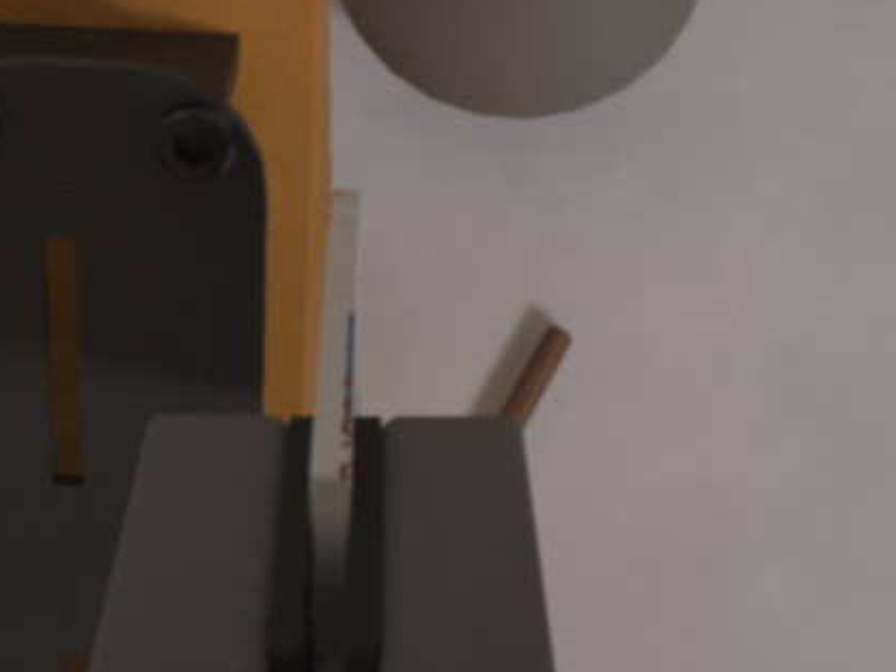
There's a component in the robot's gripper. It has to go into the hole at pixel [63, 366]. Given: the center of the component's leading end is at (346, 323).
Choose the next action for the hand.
Turn the component 2° clockwise, as seen from its rear end. Shift the component 0.0213 m left and 0.0129 m away from the camera. Then push it straight in.
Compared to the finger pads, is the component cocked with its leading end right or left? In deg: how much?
0°
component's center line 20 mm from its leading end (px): (337, 501)
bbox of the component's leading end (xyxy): [331, 186, 360, 449]
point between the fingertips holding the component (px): (336, 533)
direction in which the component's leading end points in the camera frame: [-0.01, -0.39, 0.92]
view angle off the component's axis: 34°
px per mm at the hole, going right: 12.2
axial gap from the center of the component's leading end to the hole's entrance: 0.0054 m
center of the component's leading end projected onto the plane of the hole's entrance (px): (348, 286)
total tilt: 1°
